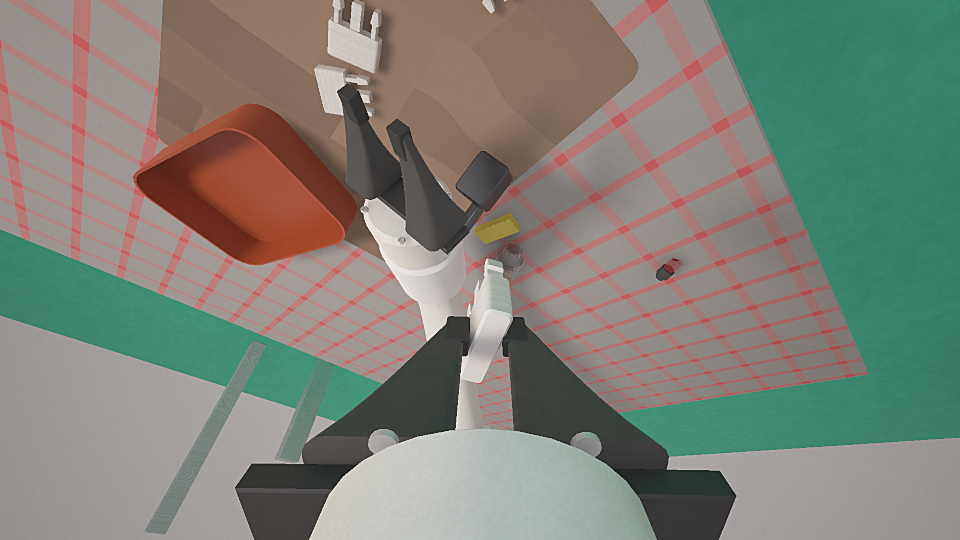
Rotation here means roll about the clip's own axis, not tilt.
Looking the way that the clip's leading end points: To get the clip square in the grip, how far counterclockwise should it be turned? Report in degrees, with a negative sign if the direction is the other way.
18
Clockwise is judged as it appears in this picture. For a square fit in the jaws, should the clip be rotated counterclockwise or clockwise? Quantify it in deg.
18° counterclockwise
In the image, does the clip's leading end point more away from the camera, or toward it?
Away
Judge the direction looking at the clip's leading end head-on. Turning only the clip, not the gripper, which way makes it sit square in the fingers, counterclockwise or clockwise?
Clockwise
